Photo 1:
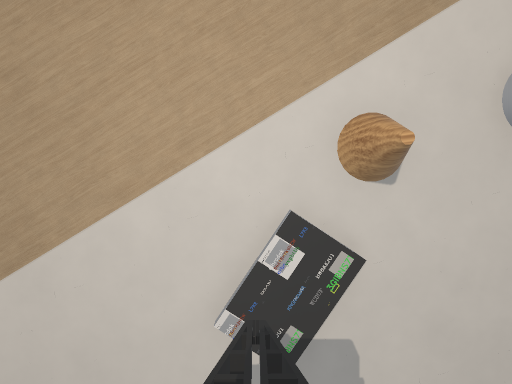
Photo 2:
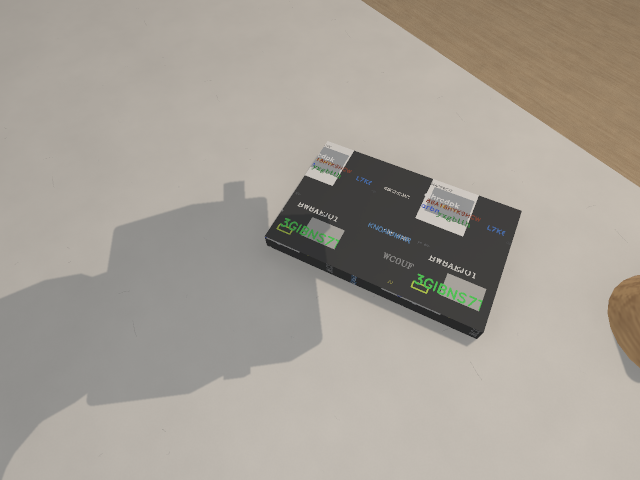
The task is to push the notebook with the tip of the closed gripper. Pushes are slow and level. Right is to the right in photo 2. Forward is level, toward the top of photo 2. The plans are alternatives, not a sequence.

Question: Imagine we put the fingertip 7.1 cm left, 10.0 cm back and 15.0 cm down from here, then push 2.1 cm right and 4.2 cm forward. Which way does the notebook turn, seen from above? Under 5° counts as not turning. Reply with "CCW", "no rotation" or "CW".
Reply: no rotation

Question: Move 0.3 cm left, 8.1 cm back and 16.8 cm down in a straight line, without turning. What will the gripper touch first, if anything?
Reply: The notebook

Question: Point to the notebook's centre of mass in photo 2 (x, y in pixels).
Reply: (393, 228)

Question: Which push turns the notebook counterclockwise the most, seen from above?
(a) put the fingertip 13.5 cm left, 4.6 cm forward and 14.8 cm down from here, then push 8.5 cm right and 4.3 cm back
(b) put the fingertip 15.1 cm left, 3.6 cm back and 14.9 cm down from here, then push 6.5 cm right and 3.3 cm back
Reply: (b)

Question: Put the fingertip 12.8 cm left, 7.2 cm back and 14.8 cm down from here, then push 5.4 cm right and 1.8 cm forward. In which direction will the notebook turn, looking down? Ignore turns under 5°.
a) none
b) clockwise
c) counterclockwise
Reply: b

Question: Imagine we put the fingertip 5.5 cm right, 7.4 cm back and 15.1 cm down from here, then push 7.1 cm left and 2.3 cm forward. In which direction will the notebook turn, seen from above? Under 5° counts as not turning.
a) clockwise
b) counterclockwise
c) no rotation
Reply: c

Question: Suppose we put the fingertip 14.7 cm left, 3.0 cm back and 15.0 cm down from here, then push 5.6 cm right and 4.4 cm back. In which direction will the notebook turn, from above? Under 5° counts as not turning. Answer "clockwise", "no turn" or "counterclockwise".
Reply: counterclockwise

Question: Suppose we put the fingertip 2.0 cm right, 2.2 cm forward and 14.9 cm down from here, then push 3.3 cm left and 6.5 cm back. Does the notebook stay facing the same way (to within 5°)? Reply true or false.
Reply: false

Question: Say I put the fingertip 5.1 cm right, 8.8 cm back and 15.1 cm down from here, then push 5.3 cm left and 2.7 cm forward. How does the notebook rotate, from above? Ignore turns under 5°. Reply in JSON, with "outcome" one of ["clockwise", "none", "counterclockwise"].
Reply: {"outcome": "none"}

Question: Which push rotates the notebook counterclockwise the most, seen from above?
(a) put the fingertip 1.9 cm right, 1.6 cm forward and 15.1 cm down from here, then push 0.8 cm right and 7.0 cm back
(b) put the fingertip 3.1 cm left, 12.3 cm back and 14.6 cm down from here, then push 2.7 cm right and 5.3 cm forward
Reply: (b)
